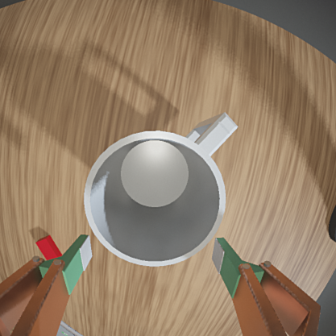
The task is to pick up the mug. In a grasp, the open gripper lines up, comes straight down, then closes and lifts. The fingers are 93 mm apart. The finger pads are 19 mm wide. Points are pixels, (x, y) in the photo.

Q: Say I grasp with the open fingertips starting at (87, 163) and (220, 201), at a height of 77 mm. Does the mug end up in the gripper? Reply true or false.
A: true
